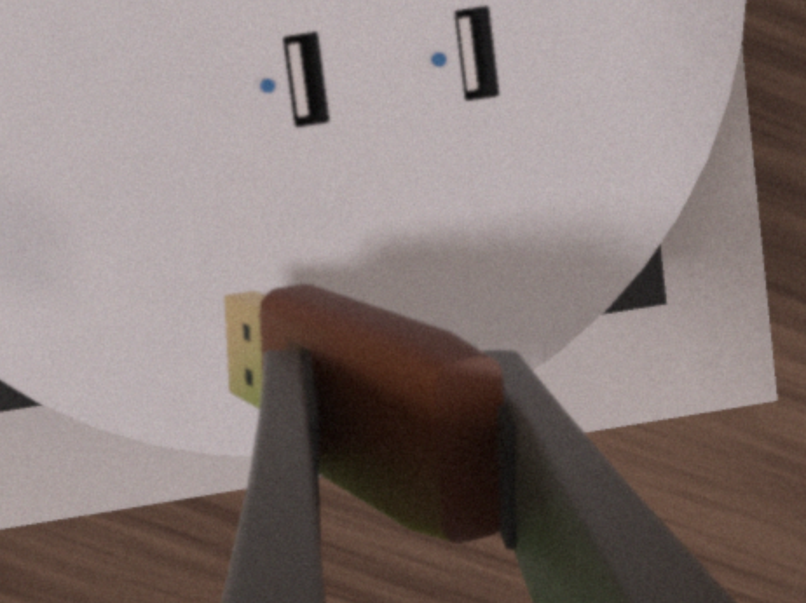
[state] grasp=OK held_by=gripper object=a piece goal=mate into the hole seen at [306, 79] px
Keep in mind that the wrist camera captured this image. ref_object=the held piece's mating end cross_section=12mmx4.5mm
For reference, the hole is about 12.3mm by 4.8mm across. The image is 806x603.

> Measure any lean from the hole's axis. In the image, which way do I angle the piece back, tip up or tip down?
Tip up
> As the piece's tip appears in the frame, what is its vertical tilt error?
Tip tilted down
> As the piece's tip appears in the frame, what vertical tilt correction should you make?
Tip tilted up
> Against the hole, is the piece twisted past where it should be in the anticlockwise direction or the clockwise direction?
clockwise
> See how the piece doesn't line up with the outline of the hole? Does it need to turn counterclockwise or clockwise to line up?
counterclockwise
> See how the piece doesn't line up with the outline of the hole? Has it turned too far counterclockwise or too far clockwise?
clockwise
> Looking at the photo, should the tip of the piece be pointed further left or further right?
It should be pointed further right.
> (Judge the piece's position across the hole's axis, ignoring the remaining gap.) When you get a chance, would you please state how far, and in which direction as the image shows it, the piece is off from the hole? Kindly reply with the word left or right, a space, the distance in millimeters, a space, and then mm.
left 10.3 mm
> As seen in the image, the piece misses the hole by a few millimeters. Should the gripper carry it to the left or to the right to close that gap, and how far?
To the right, 10.3 mm
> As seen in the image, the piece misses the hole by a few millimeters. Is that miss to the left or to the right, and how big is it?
To the left, 10.3 mm
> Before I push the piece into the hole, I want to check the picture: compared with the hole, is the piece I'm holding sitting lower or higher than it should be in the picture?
lower
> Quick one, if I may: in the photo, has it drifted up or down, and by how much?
Down, 30.5 mm
